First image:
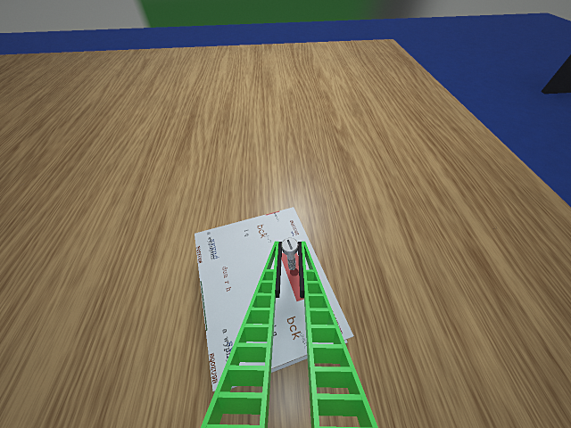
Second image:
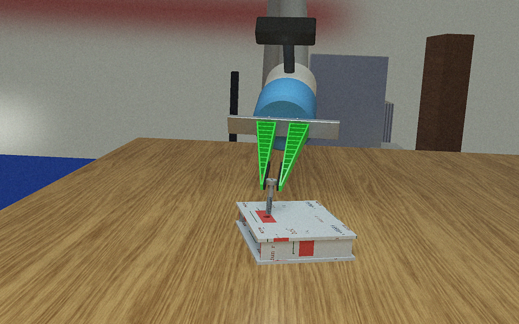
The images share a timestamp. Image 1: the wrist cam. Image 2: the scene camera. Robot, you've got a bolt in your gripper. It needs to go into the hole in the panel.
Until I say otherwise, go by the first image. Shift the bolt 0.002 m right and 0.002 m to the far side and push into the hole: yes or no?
No. That move goes the wrong way. Tilt the bolt's tail end 3° right, pivoting on its tip. Shift the bolt 0.002 m right and 0.002 m to the near side. Then push it straight in.
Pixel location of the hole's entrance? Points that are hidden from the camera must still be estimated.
[294, 271]
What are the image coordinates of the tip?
[292, 267]
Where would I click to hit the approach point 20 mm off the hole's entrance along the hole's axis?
[294, 260]
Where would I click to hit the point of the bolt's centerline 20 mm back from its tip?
[290, 255]
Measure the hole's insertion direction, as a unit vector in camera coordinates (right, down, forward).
[0.01, 0.62, 0.79]
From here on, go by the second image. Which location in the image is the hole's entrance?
[266, 216]
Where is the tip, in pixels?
[268, 213]
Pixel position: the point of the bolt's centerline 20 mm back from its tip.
[270, 194]
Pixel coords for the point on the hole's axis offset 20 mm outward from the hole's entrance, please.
[267, 197]
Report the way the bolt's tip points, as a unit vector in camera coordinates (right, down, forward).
[-0.10, 0.98, 0.18]
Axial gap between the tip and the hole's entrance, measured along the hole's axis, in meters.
0.004 m
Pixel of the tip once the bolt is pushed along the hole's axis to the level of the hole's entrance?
[268, 217]
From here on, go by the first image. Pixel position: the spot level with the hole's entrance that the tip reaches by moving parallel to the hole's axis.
[292, 269]
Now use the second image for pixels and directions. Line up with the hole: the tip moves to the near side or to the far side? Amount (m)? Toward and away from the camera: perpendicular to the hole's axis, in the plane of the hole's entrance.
0.002 m to the far side
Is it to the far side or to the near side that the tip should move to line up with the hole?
Far side
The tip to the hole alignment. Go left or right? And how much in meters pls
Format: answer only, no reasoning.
0.001 m left
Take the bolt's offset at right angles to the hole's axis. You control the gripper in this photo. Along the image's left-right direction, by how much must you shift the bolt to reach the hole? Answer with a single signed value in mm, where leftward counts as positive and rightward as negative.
+1 mm
